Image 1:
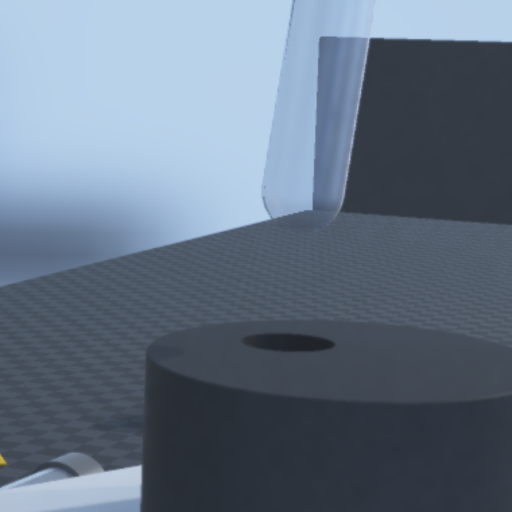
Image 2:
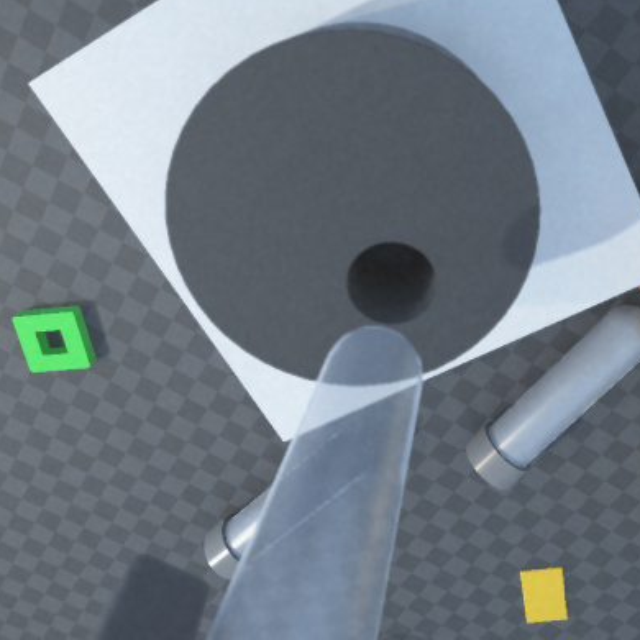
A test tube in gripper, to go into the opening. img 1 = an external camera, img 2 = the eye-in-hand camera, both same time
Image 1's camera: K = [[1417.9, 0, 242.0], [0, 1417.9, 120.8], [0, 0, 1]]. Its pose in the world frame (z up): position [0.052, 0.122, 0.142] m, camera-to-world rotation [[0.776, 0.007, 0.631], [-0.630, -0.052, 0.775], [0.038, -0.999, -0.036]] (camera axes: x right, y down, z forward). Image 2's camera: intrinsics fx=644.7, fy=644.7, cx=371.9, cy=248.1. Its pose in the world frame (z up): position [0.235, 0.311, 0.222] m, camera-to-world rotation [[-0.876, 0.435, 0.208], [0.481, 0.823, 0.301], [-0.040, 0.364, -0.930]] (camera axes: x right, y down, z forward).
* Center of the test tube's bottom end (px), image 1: [296, 232]
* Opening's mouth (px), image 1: [287, 342]
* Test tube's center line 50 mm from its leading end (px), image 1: [330, 21]
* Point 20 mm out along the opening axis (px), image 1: [291, 256]
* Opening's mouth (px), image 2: [391, 284]
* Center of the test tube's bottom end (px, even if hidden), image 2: [381, 349]
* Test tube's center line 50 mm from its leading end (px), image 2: [323, 543]
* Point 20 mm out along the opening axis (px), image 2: [390, 322]
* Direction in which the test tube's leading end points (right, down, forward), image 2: [0.17, -0.40, 0.90]
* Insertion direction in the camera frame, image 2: [0.04, -0.36, 0.93]
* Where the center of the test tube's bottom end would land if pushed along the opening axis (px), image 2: [384, 297]
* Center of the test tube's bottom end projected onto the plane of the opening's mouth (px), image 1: [292, 339]
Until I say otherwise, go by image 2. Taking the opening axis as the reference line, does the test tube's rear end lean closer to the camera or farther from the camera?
Farther
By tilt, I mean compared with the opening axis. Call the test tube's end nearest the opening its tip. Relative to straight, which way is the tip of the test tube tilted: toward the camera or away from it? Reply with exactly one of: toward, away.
toward
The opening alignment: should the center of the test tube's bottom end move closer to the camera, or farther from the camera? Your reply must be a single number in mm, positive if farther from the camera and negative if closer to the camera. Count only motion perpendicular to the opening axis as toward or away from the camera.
-3.6
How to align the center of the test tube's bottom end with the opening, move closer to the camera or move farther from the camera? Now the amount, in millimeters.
Closer, 3.6 mm
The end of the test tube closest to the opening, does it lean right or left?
It leans right.
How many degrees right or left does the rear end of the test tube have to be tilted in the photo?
8° right.
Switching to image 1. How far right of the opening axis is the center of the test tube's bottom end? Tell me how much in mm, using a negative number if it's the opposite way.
+1.0
